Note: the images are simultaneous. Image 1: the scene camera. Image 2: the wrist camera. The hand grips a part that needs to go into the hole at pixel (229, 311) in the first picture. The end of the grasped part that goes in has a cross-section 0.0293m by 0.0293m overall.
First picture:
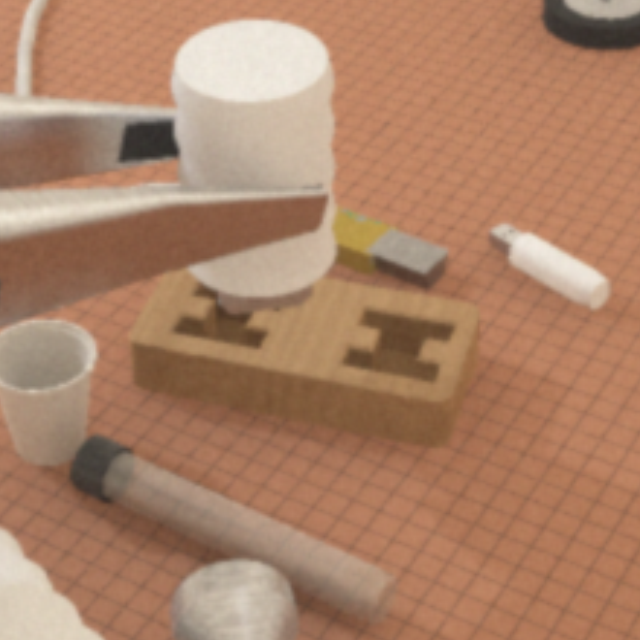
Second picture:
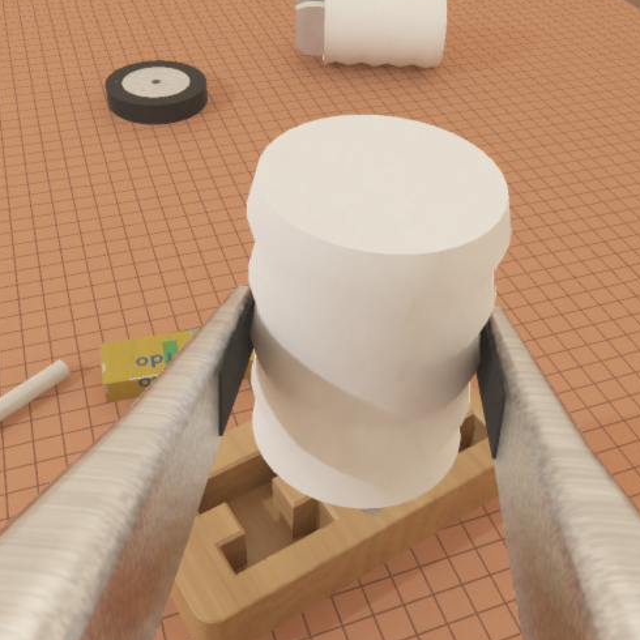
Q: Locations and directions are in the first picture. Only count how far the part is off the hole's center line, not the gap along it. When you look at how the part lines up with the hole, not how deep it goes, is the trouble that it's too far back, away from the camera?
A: No

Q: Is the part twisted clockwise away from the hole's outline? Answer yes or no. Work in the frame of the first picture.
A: No

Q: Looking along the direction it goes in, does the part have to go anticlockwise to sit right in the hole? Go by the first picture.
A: No

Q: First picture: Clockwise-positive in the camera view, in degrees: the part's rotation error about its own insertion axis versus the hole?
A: -26°

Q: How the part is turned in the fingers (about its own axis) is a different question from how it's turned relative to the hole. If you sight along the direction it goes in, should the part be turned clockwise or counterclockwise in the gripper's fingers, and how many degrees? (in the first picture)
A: Counterclockwise, 26 degrees

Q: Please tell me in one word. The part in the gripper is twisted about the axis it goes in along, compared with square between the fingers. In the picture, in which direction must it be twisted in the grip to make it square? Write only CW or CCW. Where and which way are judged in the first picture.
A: CCW

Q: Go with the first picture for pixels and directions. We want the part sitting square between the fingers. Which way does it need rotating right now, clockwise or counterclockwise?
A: It needs rotating counterclockwise, by 26°.

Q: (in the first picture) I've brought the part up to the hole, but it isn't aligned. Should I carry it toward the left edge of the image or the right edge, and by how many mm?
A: The left edge, 10.5 mm

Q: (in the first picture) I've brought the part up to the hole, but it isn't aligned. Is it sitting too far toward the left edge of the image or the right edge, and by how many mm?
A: The right edge, 10.5 mm

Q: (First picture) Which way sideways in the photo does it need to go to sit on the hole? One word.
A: left
